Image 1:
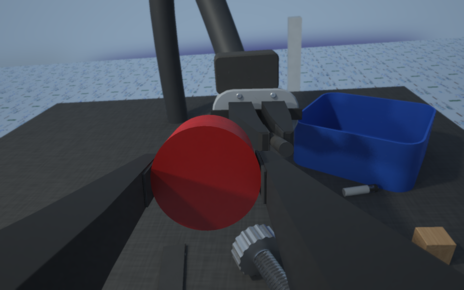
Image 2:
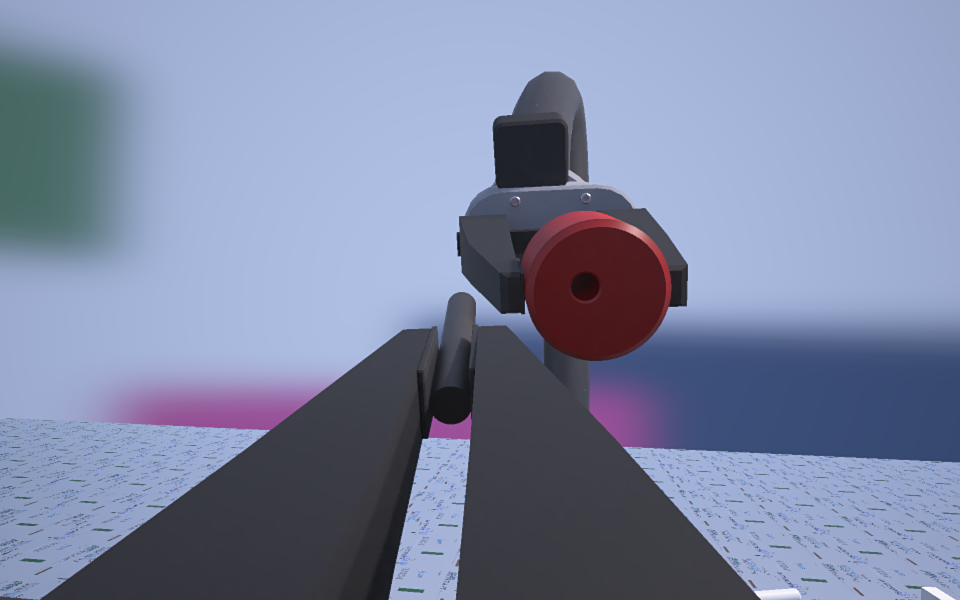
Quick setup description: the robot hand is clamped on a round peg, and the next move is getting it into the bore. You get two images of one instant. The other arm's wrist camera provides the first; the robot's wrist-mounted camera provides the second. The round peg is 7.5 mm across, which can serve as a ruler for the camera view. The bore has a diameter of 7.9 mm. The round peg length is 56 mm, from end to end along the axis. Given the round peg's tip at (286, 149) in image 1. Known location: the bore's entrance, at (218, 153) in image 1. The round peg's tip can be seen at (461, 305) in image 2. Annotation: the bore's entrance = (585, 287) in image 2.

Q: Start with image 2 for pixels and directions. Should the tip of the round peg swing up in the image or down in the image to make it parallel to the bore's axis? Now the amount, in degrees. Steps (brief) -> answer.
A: Tip at (461, 305)
50 mm back along its center line: (452, 390)
If it were straight, that would be at (451, 365)
The difference has a component of 25.4 px down in the image
At about 5.13 px/mm, that's 25.4 / 5.13 = 5.0 mm
Its rear end leans asin(5.0 / 50) = 6° that way, so its tip points up in the image
=> 6° down
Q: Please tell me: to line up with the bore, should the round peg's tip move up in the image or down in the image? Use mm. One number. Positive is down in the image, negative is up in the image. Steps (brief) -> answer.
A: Tip at (461, 305), bore at (585, 287)
Gap along the axis ≈ 10.1 mm
Pushed straight in, it lands at (463, 297)
Its miss has a component of 10.4 px down in the image
Scale that way ≈ 3.54 px/mm
Offset = 10.4 / 3.54 = 2.9 mm
=> -2.9
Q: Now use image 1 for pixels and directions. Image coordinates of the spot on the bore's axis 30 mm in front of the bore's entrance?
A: (219, 140)
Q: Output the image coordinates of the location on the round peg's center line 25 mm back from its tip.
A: (278, 143)
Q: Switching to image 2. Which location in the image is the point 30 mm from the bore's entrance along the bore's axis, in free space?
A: (605, 312)
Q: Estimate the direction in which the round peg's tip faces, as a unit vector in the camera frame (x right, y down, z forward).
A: [0.01, -0.31, 0.95]
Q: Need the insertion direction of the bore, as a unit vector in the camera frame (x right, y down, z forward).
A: [0.01, -0.21, 0.98]
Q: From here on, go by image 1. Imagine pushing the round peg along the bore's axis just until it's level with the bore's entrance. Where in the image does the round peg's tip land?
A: (290, 154)
